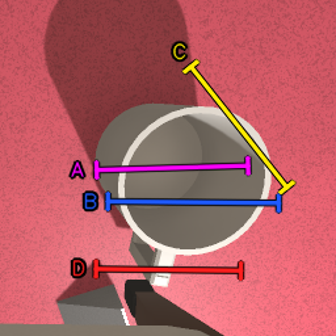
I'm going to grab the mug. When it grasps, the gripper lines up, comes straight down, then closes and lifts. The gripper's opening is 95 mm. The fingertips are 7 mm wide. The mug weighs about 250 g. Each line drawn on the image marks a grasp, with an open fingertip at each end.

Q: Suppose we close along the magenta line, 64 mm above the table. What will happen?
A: It's held firmly, and lifts cleanly.
